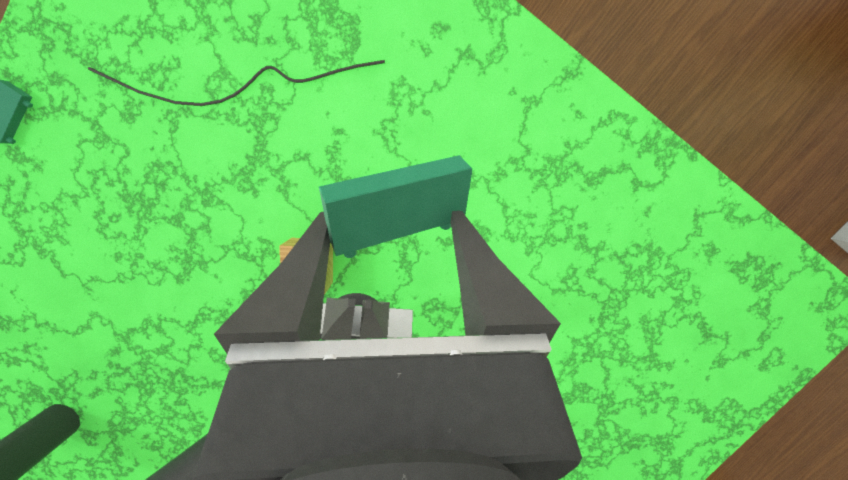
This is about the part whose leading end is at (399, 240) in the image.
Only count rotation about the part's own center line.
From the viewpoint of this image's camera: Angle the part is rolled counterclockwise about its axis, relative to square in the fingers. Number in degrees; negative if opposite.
21

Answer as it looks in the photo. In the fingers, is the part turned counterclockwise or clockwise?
counterclockwise

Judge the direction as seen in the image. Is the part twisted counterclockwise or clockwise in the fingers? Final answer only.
counterclockwise
